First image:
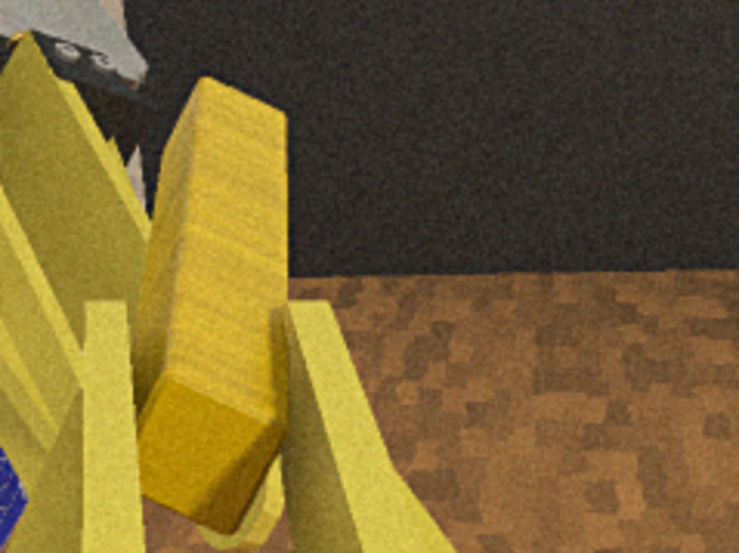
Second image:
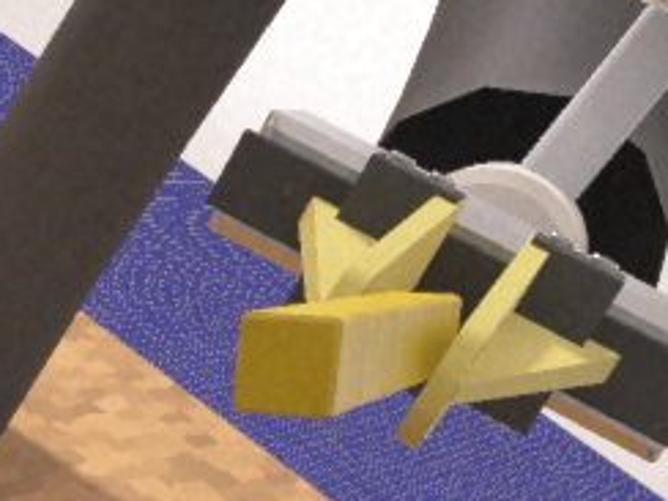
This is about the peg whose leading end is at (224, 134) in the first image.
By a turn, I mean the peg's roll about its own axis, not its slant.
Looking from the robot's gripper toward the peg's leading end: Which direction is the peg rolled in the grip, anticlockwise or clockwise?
clockwise
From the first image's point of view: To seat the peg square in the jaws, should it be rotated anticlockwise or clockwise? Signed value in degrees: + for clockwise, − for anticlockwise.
-25
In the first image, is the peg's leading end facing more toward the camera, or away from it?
away
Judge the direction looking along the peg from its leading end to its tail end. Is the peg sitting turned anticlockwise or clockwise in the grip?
anticlockwise
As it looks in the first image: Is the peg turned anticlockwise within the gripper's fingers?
no
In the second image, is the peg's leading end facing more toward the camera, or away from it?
toward
